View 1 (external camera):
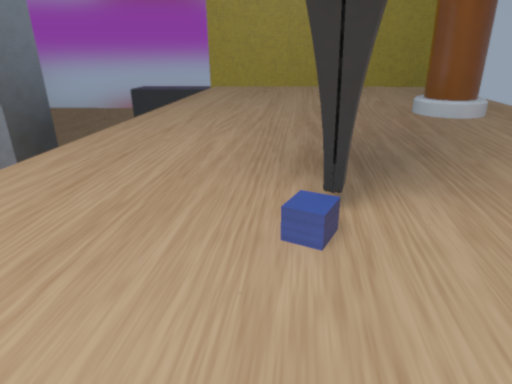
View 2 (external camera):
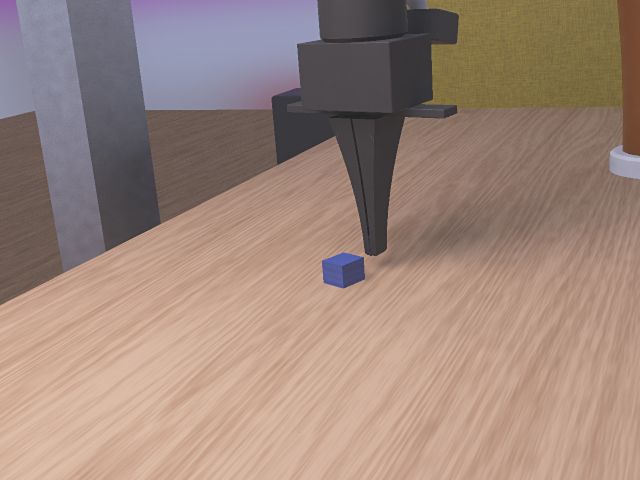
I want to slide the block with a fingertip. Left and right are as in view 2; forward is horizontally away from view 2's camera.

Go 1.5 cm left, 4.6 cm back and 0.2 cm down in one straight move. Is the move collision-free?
No
